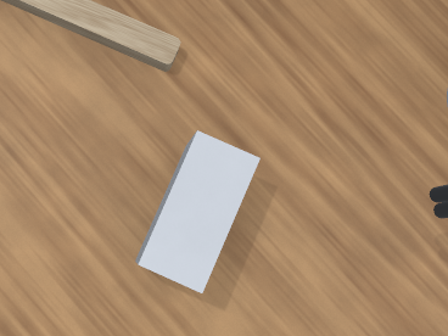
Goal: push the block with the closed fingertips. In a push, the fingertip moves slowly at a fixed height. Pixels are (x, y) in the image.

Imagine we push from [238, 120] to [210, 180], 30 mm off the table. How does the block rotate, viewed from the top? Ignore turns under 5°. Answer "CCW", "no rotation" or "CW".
no rotation
